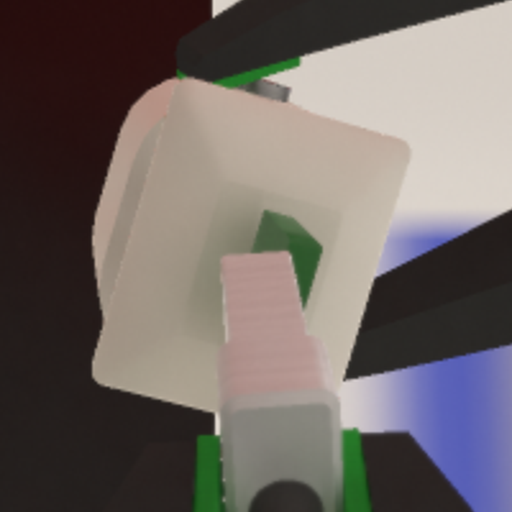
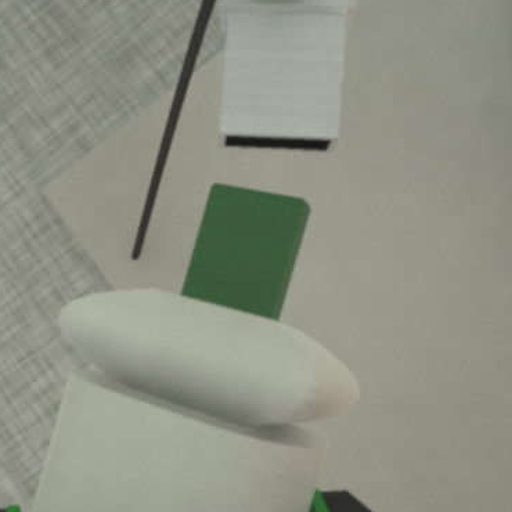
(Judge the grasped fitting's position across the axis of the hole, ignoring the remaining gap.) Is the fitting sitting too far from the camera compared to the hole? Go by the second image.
No
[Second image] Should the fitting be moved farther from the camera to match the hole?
Yes
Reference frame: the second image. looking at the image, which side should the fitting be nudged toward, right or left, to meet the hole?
right
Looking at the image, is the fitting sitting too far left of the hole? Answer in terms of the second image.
Yes
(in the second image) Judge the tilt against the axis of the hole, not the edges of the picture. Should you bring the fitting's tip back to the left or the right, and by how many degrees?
The left, 12.0°
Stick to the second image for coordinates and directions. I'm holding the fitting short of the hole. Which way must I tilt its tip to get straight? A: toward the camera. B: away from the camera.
B
